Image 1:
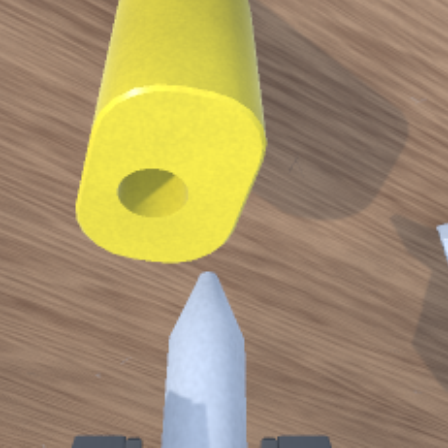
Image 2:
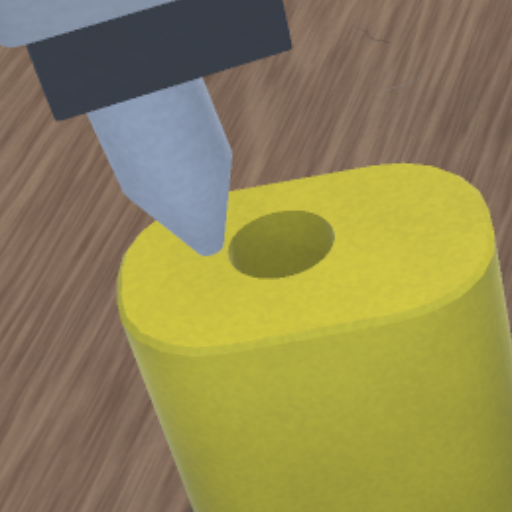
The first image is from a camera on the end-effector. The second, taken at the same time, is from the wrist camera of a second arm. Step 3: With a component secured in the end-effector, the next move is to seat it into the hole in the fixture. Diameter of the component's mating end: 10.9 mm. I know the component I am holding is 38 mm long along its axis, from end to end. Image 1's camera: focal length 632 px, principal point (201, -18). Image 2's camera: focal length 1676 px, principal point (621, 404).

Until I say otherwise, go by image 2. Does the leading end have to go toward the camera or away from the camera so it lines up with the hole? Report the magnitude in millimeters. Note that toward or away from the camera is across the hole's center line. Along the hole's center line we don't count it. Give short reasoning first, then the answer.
Image 2: leading end at (210, 247), hole at (281, 243)
Image 1: leading end at (208, 276), hole at (152, 193)
Let g be the gap along the axis, d the offset away from image 2's camera, and s the offset to the right in image 2
s ≈ -7.0 mm
In image 2 it looks 1.4 mm out along the axis: 0.8 g + 0.61 d + 0.01 s = 1.4
In image 1 it looks 9.8 mm across the axis (right is positive): -1.0 d + 0.01 s = 9.8
Solving: g = 9.4 mm, d = -9.9 mm
Answer: Away, 9.9 mm
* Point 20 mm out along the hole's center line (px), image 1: (143, 310)
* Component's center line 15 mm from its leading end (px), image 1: (205, 380)
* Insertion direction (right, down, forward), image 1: [0.00, -0.51, 0.86]
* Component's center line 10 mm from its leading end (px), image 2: (176, 167)
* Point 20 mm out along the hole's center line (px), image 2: (238, 89)
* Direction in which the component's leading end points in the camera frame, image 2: [0.16, 0.70, 0.70]
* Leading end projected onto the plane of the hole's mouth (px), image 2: (232, 317)
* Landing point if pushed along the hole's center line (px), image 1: (207, 226)

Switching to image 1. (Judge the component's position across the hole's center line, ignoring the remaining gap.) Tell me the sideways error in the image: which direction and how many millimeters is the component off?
Right, 9.4 mm
